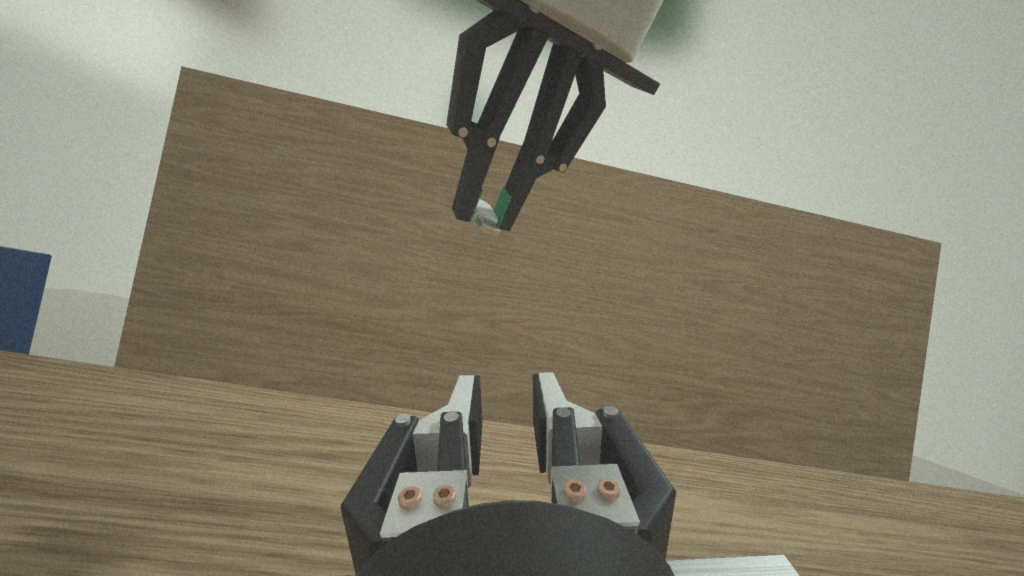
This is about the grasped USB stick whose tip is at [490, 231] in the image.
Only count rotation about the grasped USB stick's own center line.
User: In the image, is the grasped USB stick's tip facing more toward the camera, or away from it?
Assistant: Toward
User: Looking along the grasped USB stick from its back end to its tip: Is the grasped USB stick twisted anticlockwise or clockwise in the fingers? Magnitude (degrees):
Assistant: 10° anticlockwise
